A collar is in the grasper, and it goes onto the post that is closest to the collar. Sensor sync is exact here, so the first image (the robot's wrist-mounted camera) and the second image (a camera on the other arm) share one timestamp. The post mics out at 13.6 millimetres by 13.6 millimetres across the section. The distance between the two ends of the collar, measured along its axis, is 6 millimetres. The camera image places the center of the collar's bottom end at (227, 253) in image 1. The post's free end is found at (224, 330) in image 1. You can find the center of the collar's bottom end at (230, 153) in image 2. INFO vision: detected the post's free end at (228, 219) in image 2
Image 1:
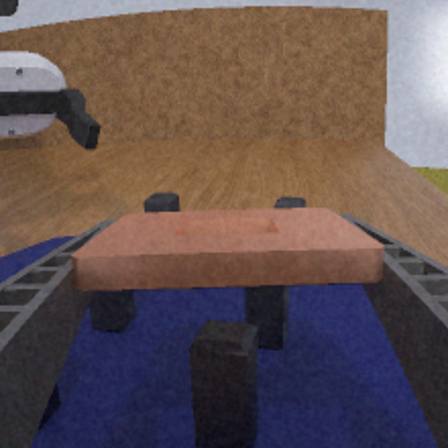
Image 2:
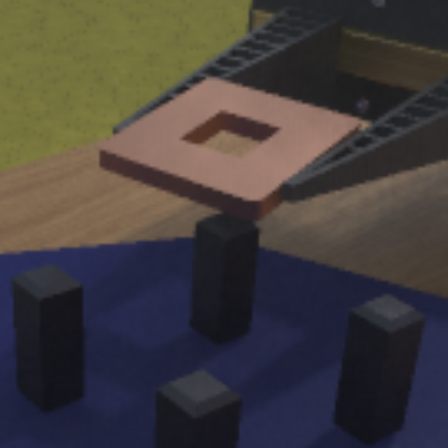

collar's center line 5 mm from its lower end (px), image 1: (227, 231)
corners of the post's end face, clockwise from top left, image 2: (205, 217), (229, 209), (251, 221), (226, 229)
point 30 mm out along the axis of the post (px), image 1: (221, 206)

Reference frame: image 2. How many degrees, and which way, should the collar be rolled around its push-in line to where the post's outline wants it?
14.1° clockwise.

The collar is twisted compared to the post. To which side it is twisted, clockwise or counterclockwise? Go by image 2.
Counterclockwise
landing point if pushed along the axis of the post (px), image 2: (226, 217)
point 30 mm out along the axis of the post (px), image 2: (235, 118)
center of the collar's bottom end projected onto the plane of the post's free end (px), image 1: (229, 331)
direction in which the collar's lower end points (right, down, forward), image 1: [0.03, 0.96, 0.27]

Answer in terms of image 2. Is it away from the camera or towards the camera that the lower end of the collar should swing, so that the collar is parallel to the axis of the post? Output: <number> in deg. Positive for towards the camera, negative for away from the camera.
7.0

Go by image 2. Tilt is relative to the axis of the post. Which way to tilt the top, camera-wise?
Away from the camera.
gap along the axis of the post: 19 mm
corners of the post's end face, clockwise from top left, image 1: (210, 319), (248, 323), (240, 342), (199, 338)
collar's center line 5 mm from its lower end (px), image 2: (230, 137)

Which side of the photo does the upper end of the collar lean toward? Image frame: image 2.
The left.

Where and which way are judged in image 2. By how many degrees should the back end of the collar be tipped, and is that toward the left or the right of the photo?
4.2°, toward the right.

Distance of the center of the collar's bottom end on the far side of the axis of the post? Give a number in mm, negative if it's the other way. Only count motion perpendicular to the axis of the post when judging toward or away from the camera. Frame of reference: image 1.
-1
